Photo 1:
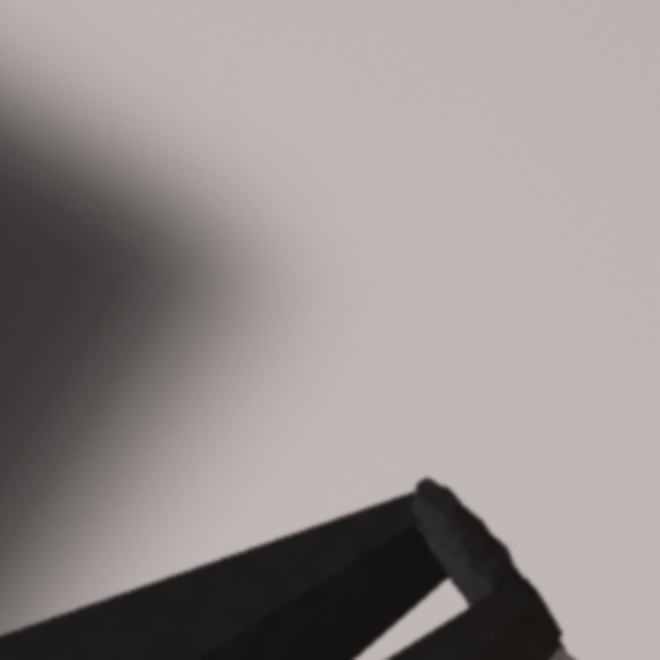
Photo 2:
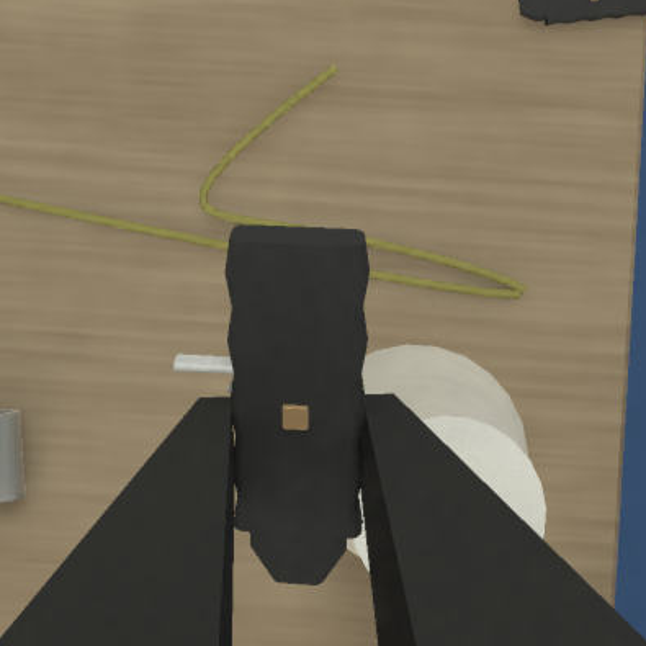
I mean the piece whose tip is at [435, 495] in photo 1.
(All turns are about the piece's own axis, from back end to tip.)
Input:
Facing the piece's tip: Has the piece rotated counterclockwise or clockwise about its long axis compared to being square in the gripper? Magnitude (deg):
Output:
counterclockwise, 8°
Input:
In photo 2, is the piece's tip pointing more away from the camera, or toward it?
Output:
away
